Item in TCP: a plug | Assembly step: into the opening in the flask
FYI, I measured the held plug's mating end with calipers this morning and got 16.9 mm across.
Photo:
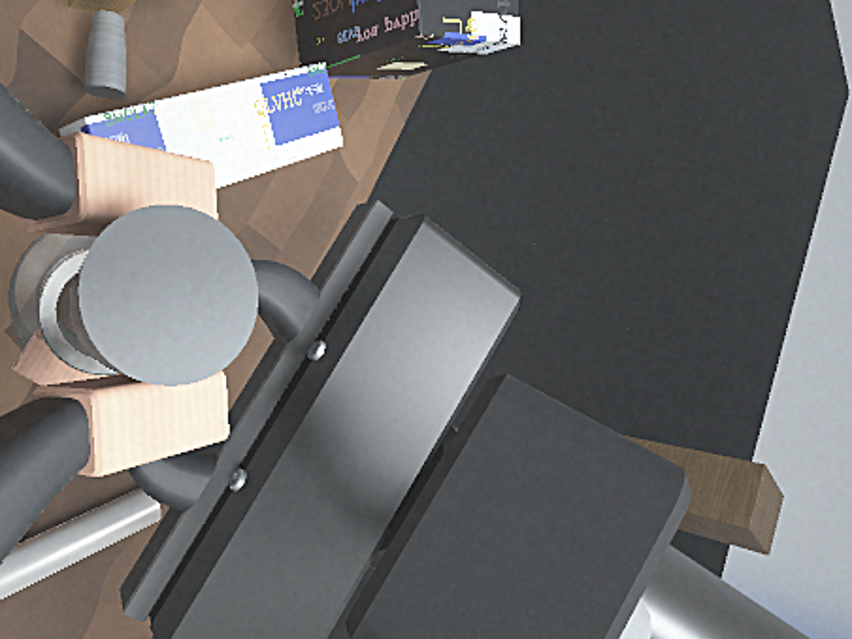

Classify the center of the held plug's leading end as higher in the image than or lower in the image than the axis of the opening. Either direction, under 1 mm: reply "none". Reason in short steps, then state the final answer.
Leading end at [121, 313], opening at [106, 311]
Gap along the axis ≈ 26.3 mm
Pushed straight in, it lands at [105, 301]
Its miss has a component of 10.2 px up in the image
Scale that way ≈ 5.46 px/mm
Offset = 10.2 / 5.46 = 1.9 mm
Final answer: Higher

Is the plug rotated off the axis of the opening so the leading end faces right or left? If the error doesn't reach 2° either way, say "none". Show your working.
Leading end at [121, 313]
30 mm back along its center line: [168, 296]
If it were straight, that would be at [153, 338]
The difference has a component of 17.2 px right
At about 10.0 px/mm, that's 17.2 / 10.0 = 1.7 mm
Its rear end leans asin(1.7 / 30) = 3° that way, so its leading end points left
Final answer: Left

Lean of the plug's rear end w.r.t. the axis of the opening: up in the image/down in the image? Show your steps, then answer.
Leading end at [121, 313]
30 mm back along its center line: [168, 296]
If it were straight, that would be at [153, 338]
The difference has a component of 41.3 px up in the image
At about 9.95 px/mm, that's 41.3 / 9.95 = 4.2 mm
Its rear end leans asin(4.2 / 30) = 8° that way, so its leading end points down in the image
Final answer: Up

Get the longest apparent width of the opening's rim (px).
98 px

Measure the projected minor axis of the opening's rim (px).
94 px

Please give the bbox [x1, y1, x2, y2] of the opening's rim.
[56, 264, 153, 358]

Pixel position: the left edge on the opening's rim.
[56, 313]

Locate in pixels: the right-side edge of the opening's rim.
[153, 310]

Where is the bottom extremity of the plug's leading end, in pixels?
[123, 358]

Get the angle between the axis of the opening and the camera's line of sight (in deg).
7°

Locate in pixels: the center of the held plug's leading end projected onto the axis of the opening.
[121, 326]
